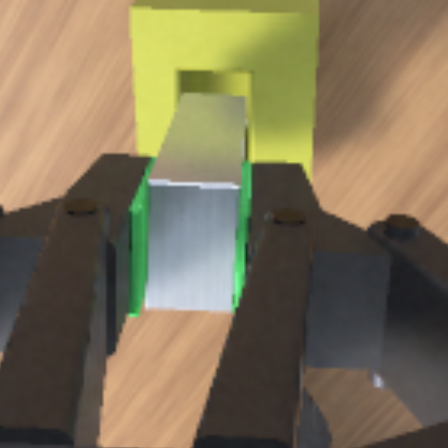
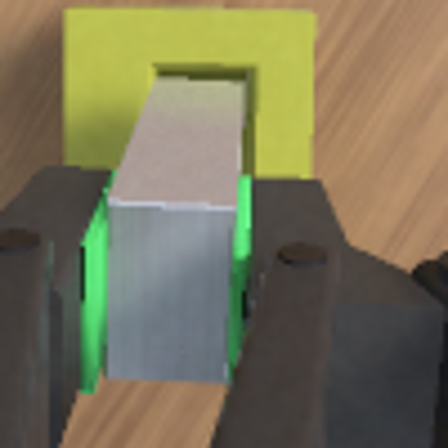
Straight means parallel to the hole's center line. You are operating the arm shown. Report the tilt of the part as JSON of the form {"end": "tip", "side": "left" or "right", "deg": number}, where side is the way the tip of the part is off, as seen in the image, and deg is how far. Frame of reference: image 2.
{"end": "tip", "side": "right", "deg": 3}
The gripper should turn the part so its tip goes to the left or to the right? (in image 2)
So the tip goes to the left.
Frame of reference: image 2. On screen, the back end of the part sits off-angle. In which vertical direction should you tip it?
Up
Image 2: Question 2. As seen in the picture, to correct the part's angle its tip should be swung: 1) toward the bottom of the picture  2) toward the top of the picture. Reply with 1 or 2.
1
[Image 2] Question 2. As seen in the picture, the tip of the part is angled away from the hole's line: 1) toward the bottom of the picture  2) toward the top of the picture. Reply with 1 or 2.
2
